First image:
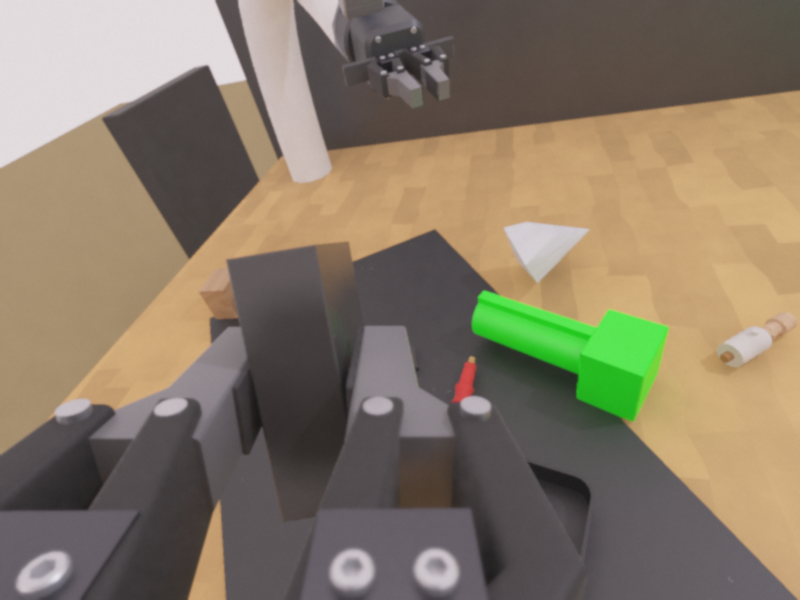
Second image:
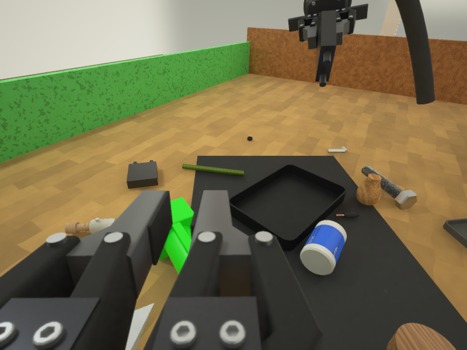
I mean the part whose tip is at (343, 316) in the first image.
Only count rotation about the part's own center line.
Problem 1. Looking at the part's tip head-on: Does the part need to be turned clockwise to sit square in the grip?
No
